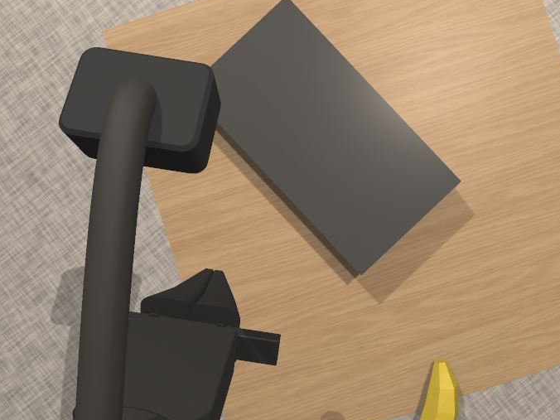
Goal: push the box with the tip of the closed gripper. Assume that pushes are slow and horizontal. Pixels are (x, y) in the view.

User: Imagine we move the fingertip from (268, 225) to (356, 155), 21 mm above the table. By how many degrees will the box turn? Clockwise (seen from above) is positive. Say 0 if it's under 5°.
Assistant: -30
